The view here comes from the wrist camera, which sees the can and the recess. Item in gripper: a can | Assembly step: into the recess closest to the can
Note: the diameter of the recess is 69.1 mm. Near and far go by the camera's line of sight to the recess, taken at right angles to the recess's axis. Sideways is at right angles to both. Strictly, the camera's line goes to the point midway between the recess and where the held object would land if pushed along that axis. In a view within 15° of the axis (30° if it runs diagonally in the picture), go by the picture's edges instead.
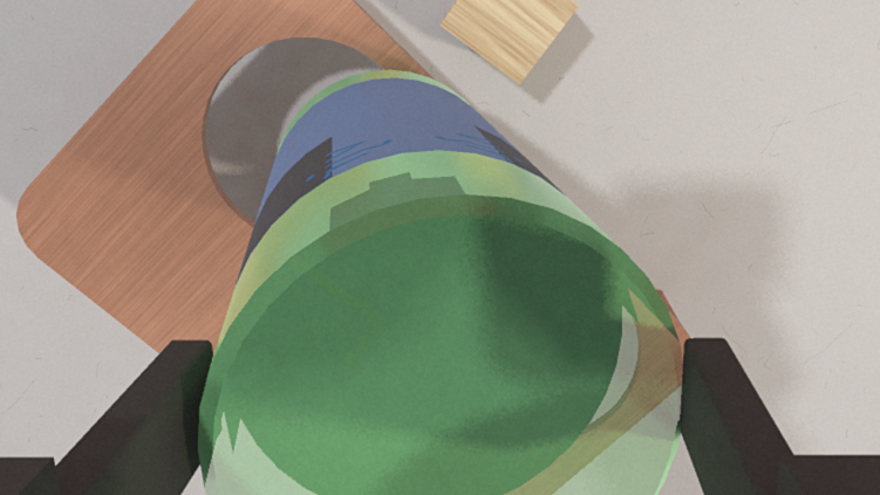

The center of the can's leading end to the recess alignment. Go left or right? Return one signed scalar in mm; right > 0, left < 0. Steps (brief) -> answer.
Leading end at [388, 179], recess at [311, 145]
Gap along the axis ≈ 20.5 mm
Pushed straight in, it lands at [395, 162]
Its miss has a component of 80.2 px right
Scale that way ≈ 3.16 px/mm
Offset = 80.2 / 3.16 = 25.4 mm
So: -25.4
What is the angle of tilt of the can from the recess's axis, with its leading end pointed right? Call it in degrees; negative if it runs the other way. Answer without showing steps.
-7
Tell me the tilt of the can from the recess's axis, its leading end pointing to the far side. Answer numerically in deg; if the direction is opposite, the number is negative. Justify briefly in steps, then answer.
Leading end at [388, 179]
50 mm back along its center line: [402, 230]
If it were straight, that would be at [367, 234]
The difference has a component of 21.0 px to the near side
At about 3.97 px/mm, that's 21.0 / 3.97 = 5.3 mm
Its rear end leans asin(5.3 / 50) = 6° that way, so its leading end points to the far side
So: 6
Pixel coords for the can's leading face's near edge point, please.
[441, 91]
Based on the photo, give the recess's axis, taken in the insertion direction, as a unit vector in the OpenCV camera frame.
[-0.04, -0.28, 0.96]
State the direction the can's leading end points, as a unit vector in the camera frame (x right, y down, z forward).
[-0.21, -0.26, 0.94]
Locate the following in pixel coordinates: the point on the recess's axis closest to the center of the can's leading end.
[297, 161]
